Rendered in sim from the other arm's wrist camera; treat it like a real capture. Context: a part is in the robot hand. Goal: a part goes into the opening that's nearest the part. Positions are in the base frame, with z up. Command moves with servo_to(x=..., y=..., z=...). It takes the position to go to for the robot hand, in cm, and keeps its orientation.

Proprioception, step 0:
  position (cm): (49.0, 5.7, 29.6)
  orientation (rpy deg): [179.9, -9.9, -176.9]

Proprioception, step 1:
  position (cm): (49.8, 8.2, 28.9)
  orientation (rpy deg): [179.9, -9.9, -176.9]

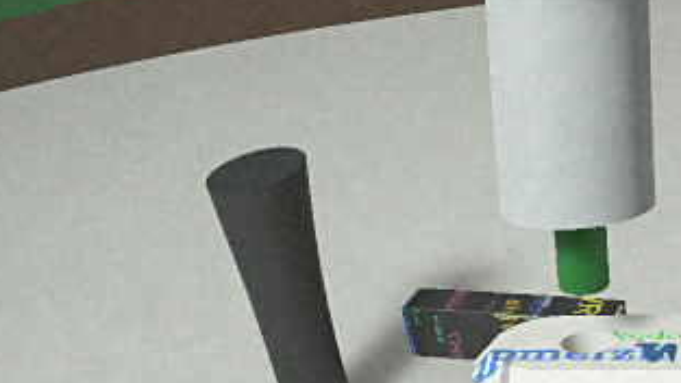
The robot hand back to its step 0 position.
servo_to(x=49.0, y=5.7, z=29.6)
